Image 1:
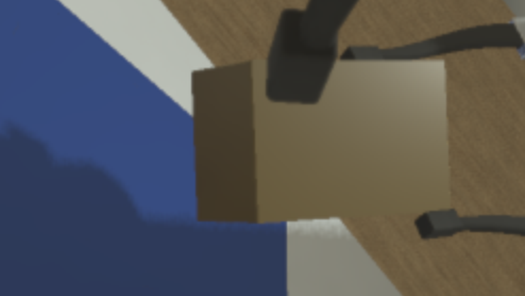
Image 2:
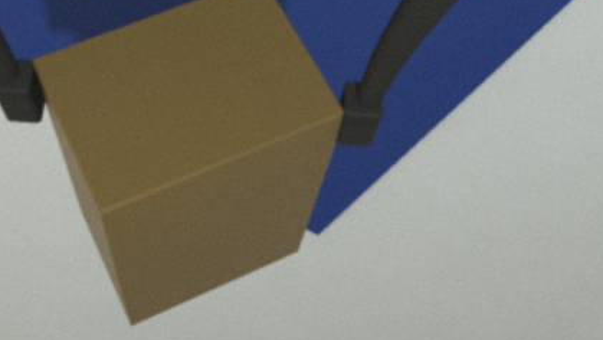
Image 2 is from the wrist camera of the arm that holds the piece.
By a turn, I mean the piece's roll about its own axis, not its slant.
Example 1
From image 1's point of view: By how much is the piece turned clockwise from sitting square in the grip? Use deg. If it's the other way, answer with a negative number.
30
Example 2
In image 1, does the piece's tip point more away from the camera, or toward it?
toward
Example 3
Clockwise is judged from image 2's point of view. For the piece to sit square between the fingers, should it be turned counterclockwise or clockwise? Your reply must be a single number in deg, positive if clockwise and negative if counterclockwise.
30
